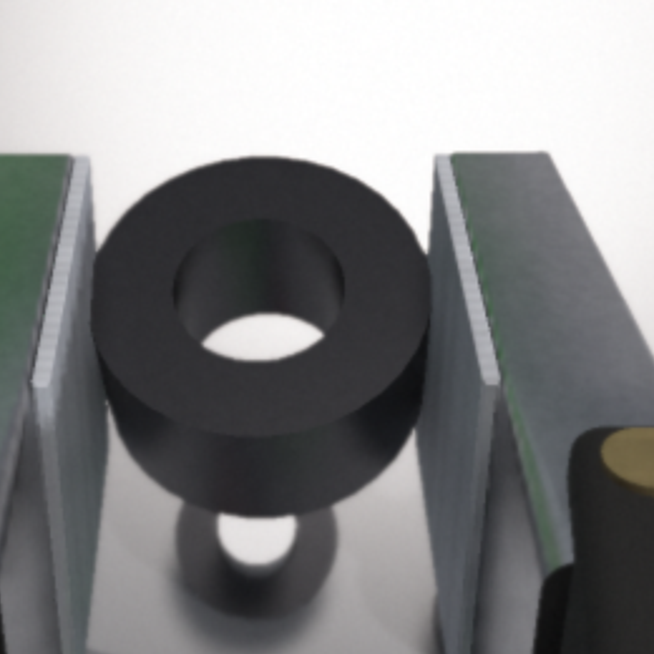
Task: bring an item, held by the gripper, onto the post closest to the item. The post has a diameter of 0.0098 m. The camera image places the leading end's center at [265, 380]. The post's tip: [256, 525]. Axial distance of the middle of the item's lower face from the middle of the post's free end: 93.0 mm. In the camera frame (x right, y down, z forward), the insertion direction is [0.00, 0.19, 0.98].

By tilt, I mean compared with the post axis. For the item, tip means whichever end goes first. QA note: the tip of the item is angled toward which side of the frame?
Right
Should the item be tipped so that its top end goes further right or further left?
right
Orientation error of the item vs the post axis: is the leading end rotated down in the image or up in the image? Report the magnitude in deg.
21 deg down
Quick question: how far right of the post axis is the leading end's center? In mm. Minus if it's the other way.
0.5
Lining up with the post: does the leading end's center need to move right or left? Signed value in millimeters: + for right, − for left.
-0.5
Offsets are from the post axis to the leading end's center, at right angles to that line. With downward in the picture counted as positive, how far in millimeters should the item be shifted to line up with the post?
+1.1 mm
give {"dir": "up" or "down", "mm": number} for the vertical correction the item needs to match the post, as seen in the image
{"dir": "down", "mm": 1.1}
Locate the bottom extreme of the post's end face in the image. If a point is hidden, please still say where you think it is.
[256, 564]
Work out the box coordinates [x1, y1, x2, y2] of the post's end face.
[218, 487, 294, 563]
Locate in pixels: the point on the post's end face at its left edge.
[218, 525]
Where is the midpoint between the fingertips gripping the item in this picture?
[262, 305]
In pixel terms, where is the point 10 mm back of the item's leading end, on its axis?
[259, 299]
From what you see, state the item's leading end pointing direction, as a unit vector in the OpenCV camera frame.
[0.05, 0.53, 0.84]
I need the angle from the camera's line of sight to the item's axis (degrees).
32
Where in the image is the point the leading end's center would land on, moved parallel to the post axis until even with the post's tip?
[260, 517]
